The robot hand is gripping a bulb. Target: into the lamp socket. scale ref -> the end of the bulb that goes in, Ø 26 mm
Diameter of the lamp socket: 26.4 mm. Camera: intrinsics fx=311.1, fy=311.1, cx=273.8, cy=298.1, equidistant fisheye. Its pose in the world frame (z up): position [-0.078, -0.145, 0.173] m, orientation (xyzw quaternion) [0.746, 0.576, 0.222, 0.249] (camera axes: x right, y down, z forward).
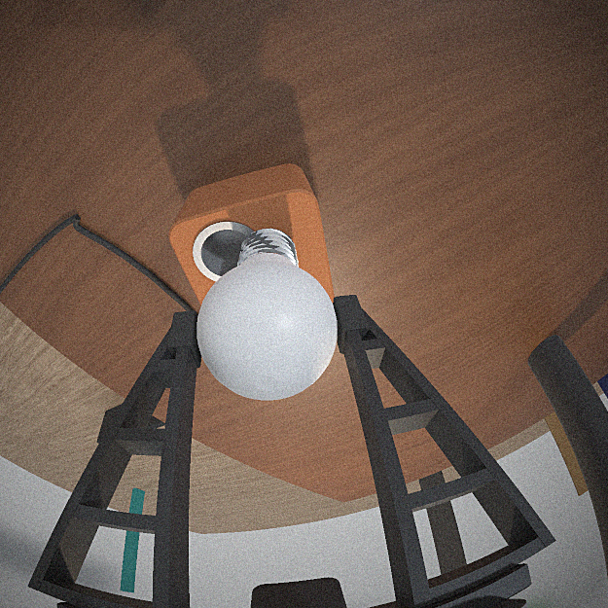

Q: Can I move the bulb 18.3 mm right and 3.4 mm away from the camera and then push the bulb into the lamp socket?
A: No. That move goes the wrong way. Tilt the bulb's rear end 2.3° right and 3.9° away from the camera, pivoting on its leading end. Move the bulb 18.3 mm left and 3.4 mm away from the camera. Then slide it straight in.
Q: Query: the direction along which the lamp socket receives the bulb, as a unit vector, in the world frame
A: [0.00, 0.00, -1.00]
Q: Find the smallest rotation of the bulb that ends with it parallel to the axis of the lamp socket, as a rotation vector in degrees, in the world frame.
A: [-1, 4, 0]
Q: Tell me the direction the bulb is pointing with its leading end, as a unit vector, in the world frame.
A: [0.08, 0.02, -1.00]
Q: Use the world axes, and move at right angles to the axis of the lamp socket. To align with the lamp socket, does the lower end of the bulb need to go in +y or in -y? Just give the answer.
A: -y
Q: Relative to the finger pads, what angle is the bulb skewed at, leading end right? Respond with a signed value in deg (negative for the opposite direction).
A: +3.0
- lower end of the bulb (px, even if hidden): (268, 252)
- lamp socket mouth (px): (228, 254)
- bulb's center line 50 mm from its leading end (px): (267, 322)
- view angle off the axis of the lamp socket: 31.2°
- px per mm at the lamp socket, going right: 2.1
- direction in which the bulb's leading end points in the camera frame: [-0.01, -0.57, 0.82]
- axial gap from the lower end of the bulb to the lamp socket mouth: 2.4 mm
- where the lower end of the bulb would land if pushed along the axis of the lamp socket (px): (268, 250)
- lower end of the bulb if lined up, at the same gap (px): (228, 257)
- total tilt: 4.5°
